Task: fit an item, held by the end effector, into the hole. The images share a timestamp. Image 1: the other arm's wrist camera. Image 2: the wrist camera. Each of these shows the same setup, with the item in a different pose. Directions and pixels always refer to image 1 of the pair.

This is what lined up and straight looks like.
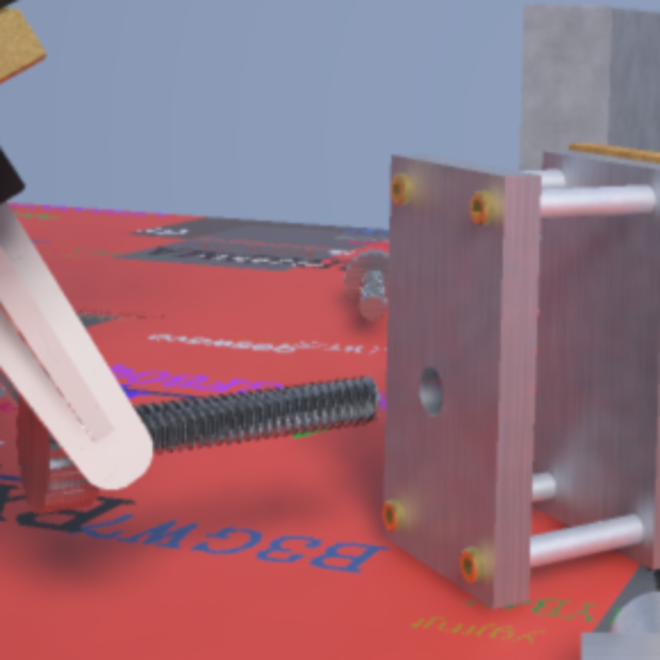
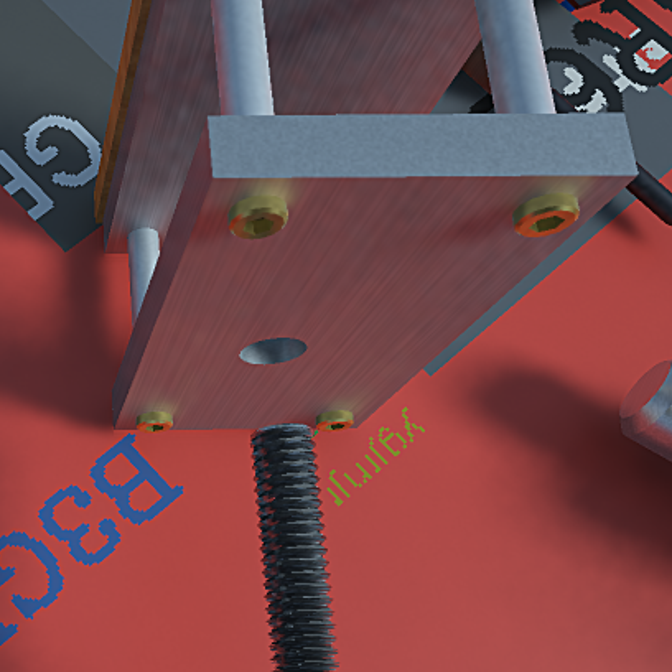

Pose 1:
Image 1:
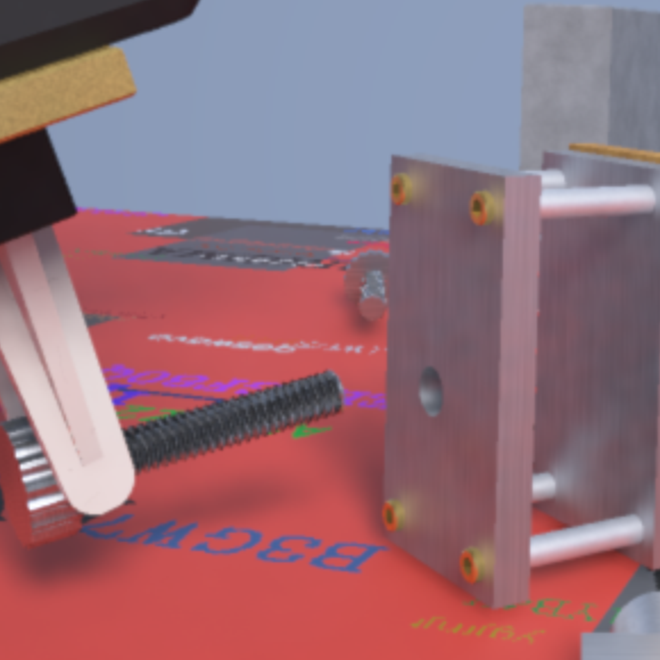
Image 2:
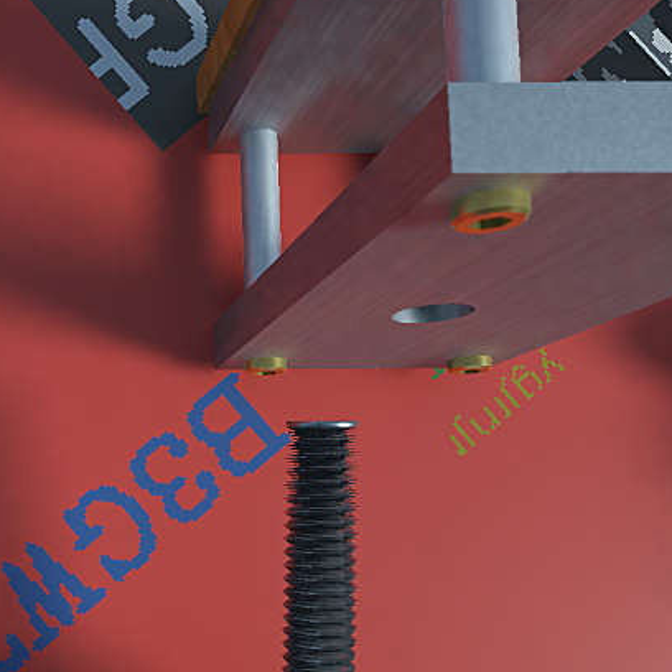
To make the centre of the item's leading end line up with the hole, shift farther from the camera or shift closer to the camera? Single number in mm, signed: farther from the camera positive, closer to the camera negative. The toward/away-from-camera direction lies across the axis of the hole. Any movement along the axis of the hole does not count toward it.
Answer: -12.1
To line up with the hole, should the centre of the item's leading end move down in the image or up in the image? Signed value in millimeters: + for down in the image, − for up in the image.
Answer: 2.0
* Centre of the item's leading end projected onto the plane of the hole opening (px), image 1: (397, 383)
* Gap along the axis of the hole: 11.6 mm

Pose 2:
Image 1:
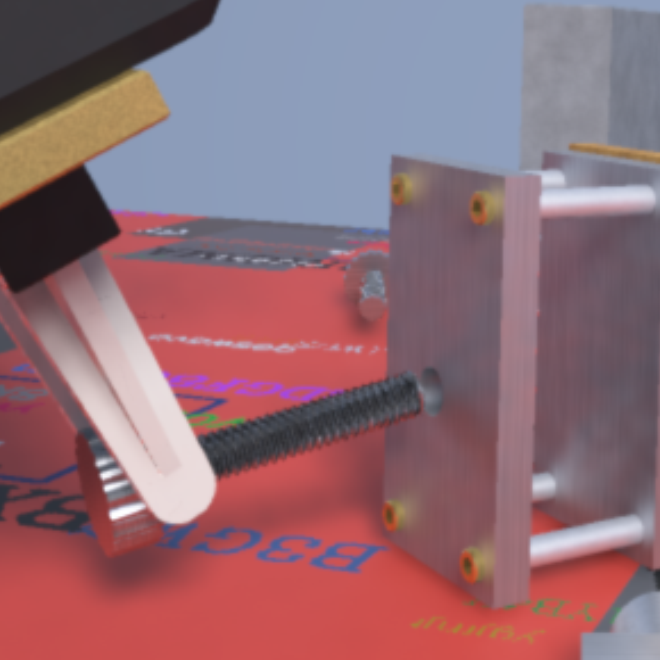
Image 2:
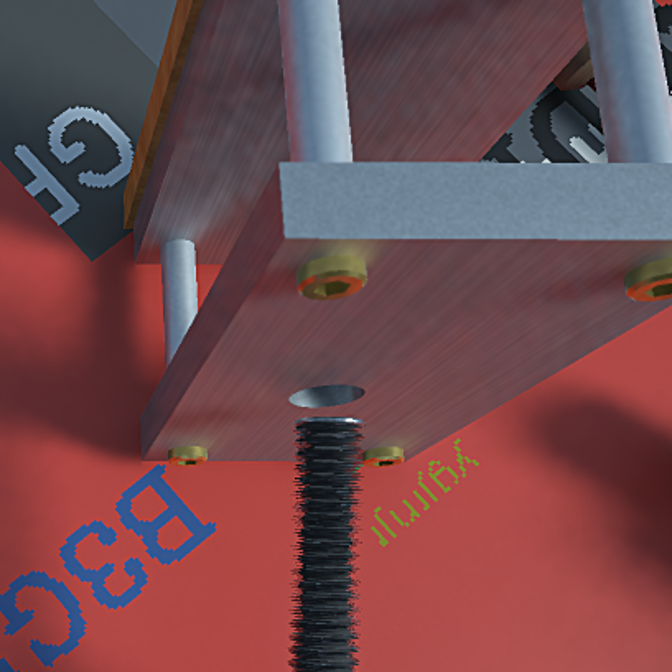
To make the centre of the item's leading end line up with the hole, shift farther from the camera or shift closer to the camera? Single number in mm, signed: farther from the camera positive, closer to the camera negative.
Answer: 0.1
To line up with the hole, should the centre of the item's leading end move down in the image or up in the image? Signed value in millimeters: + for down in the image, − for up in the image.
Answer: 0.1
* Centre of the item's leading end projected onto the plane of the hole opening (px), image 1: (431, 390)
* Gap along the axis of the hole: 3.0 mm

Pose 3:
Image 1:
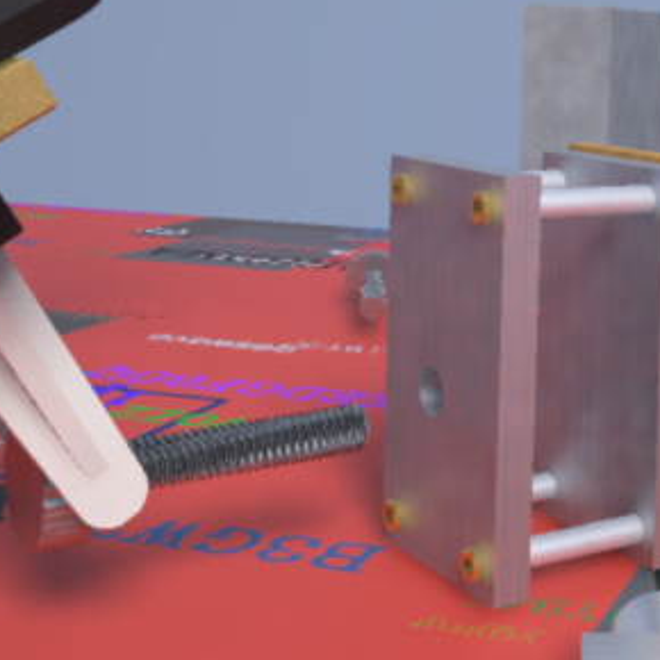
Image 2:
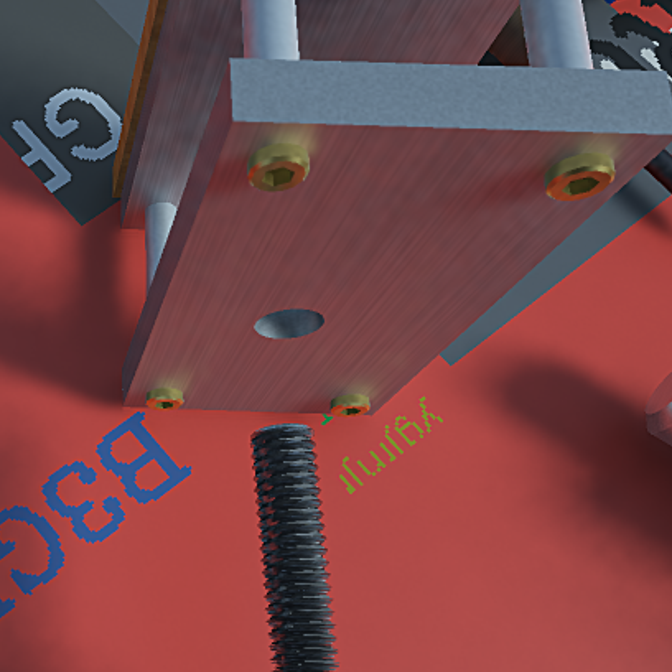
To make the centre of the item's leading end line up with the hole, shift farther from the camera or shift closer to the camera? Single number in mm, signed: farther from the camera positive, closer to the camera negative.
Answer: -1.6
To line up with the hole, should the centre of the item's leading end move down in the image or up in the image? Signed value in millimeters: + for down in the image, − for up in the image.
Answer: -4.2
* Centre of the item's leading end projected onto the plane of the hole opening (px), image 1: (429, 416)
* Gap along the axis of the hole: 12.9 mm
